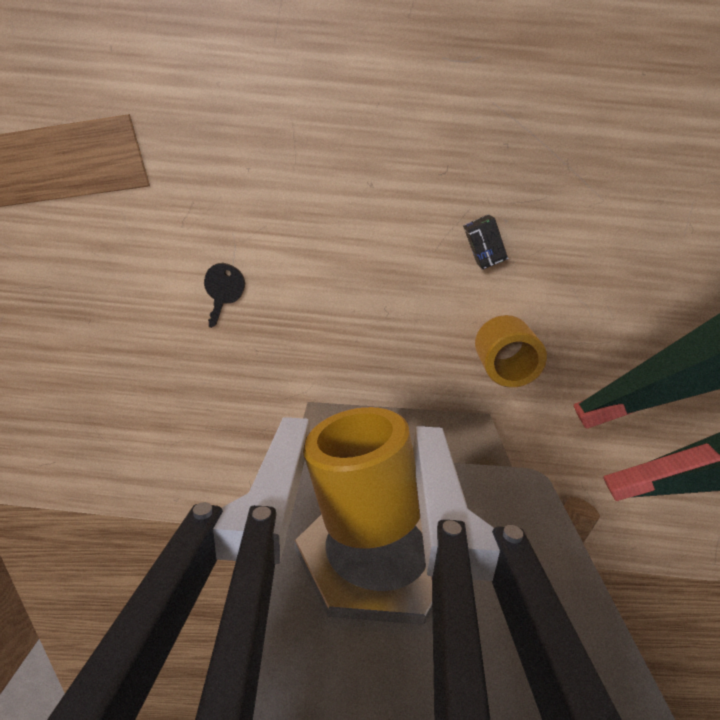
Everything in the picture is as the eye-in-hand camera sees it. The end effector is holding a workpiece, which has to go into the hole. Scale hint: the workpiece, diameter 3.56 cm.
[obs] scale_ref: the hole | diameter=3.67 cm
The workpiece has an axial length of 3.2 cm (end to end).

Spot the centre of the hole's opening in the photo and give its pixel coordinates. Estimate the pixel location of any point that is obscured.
[377, 545]

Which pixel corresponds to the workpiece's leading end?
[372, 508]

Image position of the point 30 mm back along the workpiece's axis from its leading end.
[355, 438]

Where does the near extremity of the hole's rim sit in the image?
[373, 590]

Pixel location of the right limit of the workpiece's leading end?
[422, 504]

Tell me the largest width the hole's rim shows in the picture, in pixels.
104 px

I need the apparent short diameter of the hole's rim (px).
80 px

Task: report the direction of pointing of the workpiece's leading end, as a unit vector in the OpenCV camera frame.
[0.21, 0.90, 0.39]

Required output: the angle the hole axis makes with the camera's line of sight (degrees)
43.9°

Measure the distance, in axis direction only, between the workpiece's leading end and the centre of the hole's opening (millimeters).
11.9 mm

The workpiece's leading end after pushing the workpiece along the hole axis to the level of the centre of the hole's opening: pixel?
[370, 534]

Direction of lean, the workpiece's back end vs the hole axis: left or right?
left

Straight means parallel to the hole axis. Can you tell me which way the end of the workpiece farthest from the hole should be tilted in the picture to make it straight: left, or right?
Right

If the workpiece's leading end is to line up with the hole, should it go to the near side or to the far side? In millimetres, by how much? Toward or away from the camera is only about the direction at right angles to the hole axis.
near side, 5.2 mm

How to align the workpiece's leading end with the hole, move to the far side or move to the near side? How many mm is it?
near side, 5.2 mm

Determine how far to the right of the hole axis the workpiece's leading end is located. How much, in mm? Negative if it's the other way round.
-2.6

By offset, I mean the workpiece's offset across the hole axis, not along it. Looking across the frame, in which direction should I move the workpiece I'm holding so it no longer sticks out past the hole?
To the right.
